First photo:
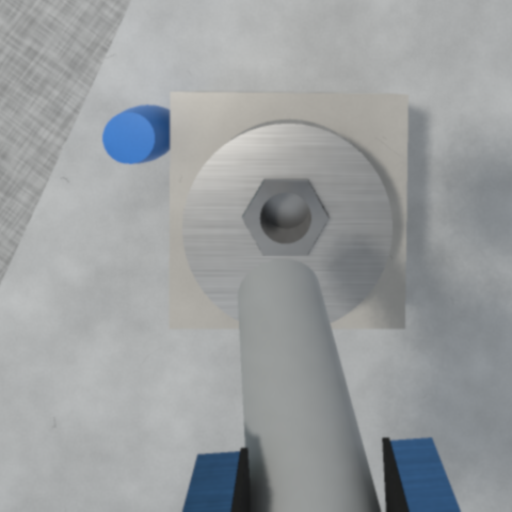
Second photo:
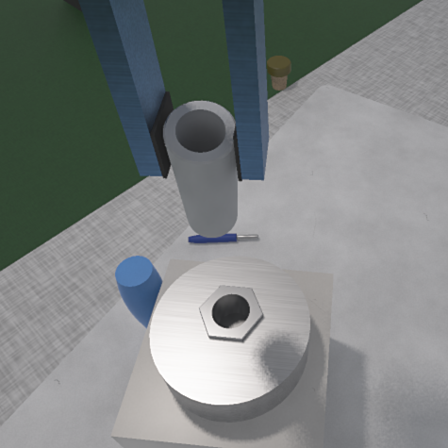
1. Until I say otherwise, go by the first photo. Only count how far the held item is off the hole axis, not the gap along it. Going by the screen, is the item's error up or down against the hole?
The error is up on the screen.
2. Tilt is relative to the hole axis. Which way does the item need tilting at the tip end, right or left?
Right
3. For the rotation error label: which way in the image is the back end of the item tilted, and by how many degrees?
Right, 8°
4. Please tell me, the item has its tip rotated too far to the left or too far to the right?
Too far to the left.
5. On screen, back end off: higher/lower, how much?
Lower, 18°
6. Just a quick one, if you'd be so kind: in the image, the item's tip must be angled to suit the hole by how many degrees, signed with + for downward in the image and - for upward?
+18°
